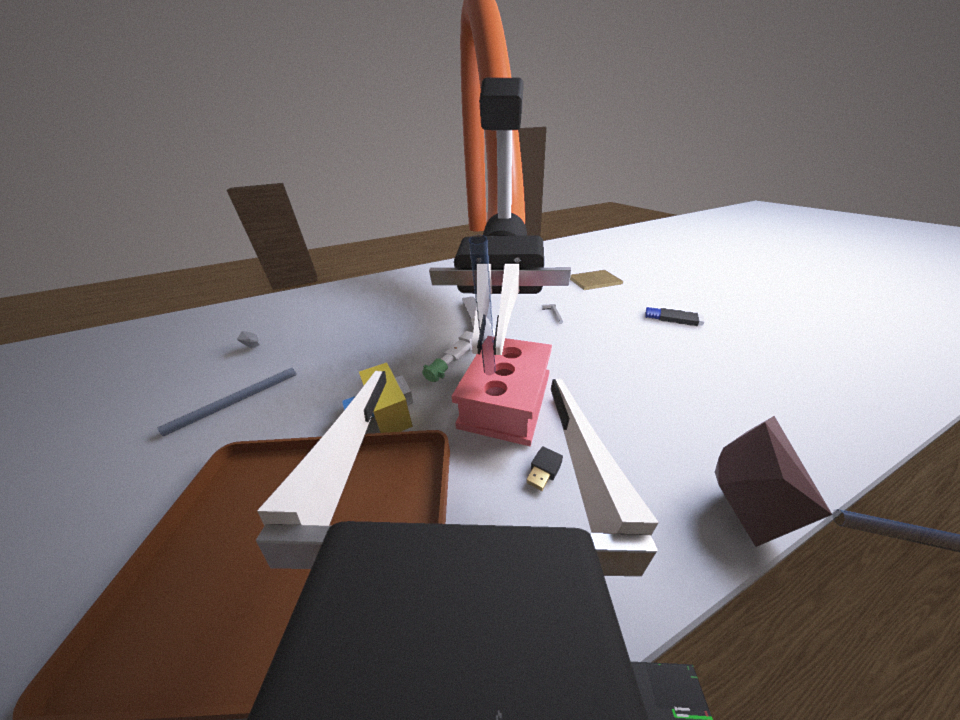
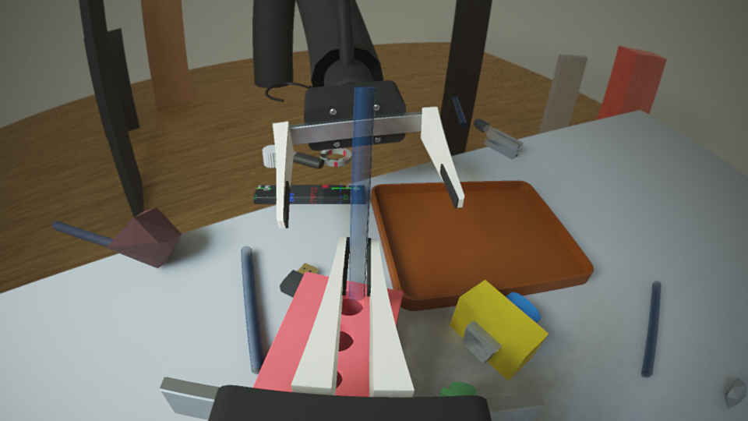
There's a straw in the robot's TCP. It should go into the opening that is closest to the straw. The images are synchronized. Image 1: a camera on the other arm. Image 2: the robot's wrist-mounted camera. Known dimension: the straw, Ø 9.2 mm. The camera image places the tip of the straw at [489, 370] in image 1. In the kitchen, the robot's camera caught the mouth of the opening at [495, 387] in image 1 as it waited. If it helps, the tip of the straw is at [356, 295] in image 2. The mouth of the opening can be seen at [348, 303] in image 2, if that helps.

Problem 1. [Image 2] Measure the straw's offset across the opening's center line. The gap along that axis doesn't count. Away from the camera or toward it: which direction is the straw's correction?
Away from the camera.
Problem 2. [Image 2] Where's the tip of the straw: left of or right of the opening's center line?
Right
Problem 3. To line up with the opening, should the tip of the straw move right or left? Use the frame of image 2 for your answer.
Left
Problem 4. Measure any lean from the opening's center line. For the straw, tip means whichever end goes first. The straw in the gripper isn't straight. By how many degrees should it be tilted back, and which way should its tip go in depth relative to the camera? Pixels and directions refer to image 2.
15°, tip away from the camera
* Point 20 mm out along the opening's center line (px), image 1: [494, 367]
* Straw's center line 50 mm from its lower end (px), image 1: [485, 324]
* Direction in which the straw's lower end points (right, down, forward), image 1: [0.07, 0.64, 0.77]
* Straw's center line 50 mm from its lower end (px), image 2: [359, 211]
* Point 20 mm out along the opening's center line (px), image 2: [349, 280]
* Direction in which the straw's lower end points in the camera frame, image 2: [-0.05, 0.92, 0.38]
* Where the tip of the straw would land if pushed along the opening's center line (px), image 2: [356, 310]
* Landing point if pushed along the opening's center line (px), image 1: [490, 383]
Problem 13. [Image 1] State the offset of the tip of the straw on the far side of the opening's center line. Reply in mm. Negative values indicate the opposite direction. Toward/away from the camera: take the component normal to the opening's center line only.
5.4
